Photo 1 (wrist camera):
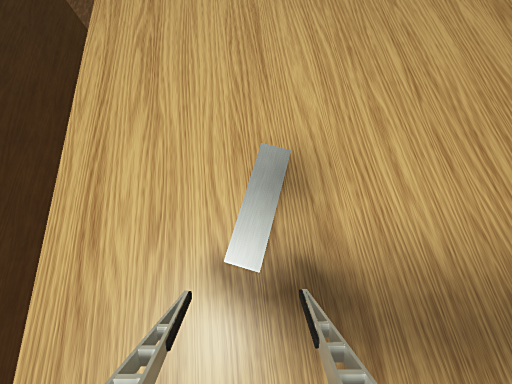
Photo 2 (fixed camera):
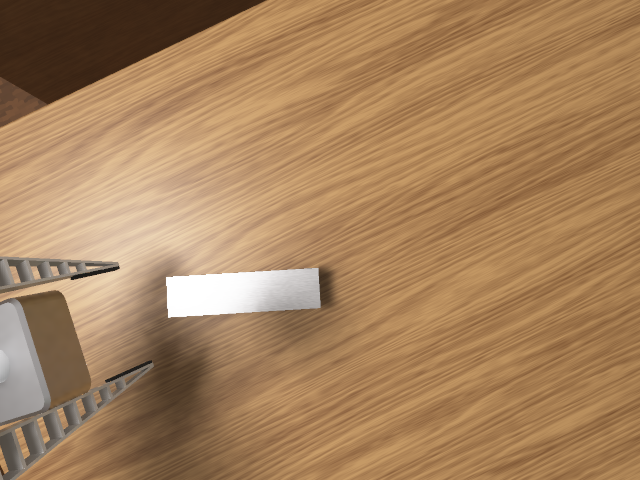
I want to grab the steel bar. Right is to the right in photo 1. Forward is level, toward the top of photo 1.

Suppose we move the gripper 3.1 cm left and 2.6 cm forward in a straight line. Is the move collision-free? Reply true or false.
true
